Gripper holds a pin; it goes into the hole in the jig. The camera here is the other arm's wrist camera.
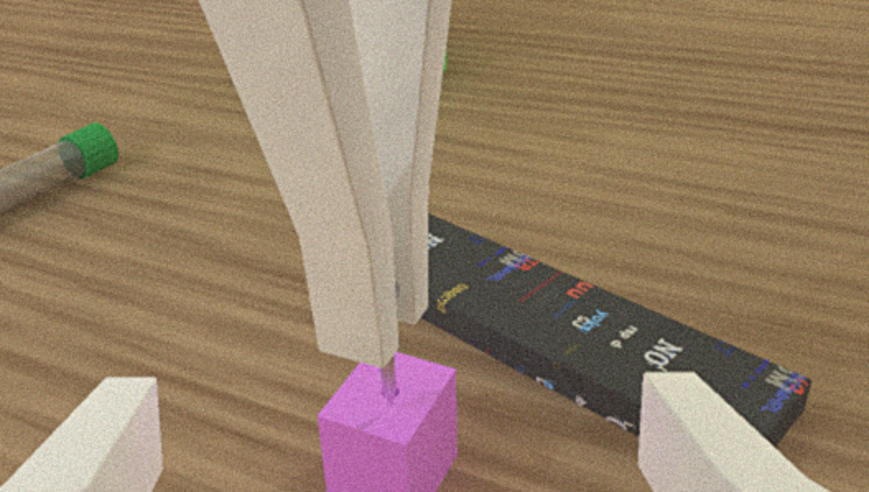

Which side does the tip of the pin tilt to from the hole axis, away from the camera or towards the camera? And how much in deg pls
2° away

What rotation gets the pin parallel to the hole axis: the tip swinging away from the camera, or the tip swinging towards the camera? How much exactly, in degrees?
2° towards

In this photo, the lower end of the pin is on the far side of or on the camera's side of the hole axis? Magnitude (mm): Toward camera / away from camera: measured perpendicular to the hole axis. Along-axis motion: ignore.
6 mm to the camera's side

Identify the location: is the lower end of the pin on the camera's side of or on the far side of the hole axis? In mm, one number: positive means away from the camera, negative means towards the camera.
-6
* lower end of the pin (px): (390,405)
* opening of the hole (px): (390,390)
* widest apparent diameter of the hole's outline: 18 px
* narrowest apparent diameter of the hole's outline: 12 px
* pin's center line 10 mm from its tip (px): (387,367)
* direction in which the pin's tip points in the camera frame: [0.07, 0.85, 0.52]
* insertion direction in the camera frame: [0.05, 0.87, 0.49]
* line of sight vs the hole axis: 48°
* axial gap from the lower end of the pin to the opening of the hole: 1 mm
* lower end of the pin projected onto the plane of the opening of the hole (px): (391,410)
